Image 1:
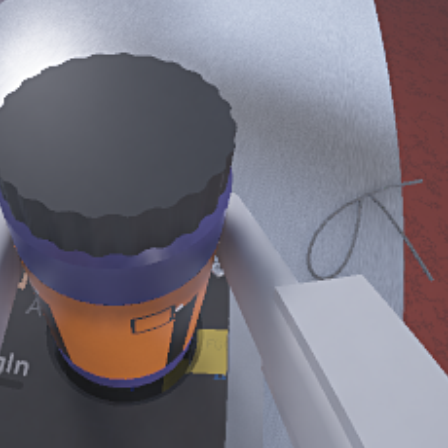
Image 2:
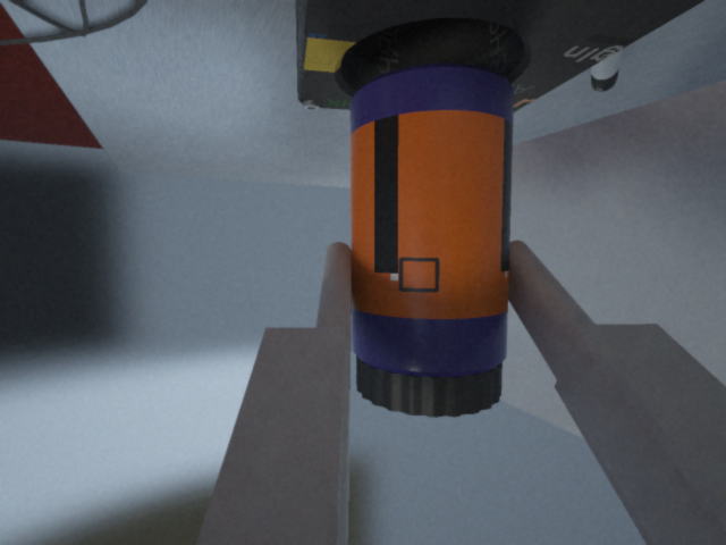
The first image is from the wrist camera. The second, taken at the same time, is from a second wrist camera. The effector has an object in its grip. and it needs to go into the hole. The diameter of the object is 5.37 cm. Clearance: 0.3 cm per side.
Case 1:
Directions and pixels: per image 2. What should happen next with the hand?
It's lined up and straight, so push it straight in.
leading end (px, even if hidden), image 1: [123, 322]
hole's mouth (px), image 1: [124, 329]
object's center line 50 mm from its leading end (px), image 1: [118, 253]
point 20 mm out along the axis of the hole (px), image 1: [122, 308]
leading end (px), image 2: [428, 98]
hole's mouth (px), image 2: [428, 75]
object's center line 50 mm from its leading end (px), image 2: [427, 246]
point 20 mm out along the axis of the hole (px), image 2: [427, 135]
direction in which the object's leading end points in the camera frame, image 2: [-0.01, -1.00, -0.08]
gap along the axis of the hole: 7.8 mm
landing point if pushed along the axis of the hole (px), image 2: [429, 74]
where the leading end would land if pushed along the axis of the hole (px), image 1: [123, 330]
